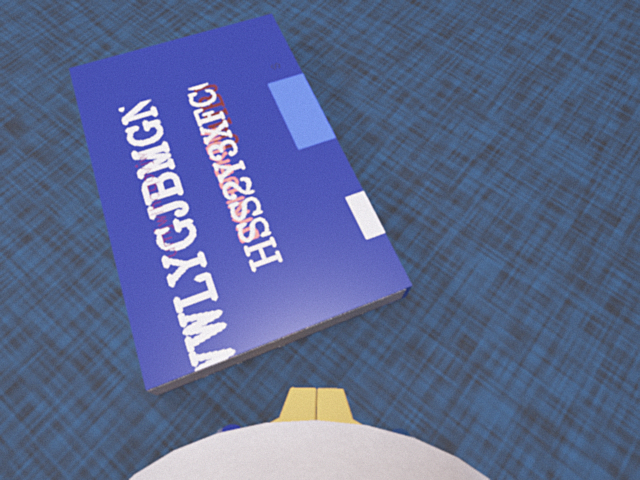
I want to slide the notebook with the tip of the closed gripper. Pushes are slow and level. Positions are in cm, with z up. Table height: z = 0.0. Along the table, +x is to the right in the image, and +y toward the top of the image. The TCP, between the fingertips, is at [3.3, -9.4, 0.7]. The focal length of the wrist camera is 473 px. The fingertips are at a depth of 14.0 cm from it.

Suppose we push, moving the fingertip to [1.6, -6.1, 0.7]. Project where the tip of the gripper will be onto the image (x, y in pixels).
[264, 298]

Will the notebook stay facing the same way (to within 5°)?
Yes
